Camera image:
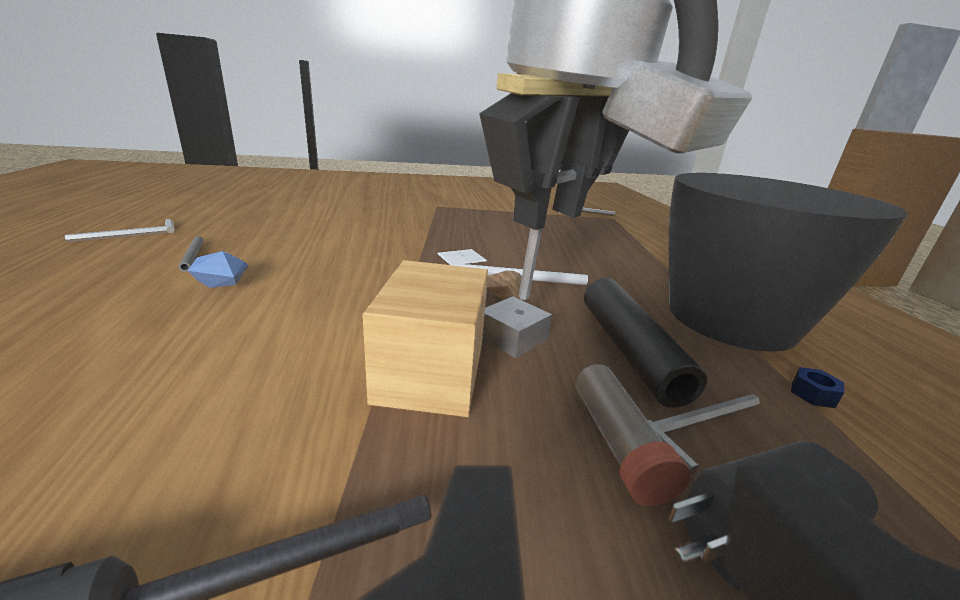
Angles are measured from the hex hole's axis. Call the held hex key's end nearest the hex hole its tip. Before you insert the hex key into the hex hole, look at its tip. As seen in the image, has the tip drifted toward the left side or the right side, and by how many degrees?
The left side, 2.7 degrees
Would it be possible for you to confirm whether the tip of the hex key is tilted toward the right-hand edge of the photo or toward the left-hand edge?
It is tilted toward the left-hand edge.
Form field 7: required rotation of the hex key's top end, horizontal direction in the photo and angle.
Left, 2.7°
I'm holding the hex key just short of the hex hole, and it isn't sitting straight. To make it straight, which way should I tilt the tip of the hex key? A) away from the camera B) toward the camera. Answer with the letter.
B
